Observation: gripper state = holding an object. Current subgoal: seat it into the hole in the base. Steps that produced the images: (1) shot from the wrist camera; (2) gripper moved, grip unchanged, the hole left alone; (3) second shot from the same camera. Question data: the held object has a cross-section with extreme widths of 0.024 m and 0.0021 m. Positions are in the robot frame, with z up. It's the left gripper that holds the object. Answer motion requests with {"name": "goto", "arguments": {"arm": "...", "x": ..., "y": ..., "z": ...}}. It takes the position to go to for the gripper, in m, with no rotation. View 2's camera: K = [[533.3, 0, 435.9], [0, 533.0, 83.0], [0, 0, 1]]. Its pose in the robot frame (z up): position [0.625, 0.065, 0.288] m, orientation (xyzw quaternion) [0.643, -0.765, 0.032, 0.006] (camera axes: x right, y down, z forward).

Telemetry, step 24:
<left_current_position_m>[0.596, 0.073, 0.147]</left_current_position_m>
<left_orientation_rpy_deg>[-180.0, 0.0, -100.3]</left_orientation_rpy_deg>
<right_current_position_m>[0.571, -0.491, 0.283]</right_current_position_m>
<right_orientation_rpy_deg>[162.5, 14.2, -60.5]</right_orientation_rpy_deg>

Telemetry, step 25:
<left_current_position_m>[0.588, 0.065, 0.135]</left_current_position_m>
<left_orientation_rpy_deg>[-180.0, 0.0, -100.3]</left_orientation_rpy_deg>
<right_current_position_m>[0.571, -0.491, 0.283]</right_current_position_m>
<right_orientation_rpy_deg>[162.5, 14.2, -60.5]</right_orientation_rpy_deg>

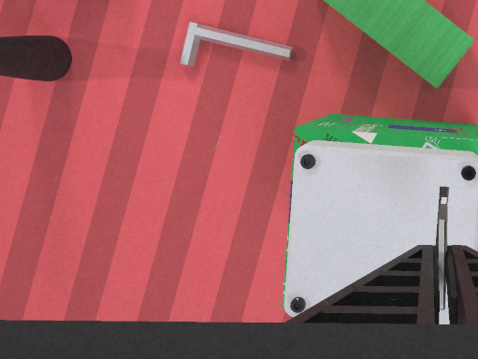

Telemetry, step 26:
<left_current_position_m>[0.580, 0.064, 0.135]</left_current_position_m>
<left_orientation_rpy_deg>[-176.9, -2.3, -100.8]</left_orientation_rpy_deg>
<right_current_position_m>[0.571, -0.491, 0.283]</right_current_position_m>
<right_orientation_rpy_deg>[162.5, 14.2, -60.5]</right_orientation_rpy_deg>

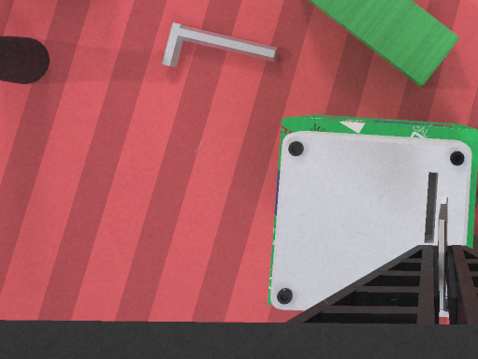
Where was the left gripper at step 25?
[0.588, 0.065, 0.135]

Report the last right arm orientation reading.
[162.5, 14.2, -60.5]

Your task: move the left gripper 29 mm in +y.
{"name": "goto", "arguments": {"arm": "left", "x": 0.580, "y": 0.093, "z": 0.135}}
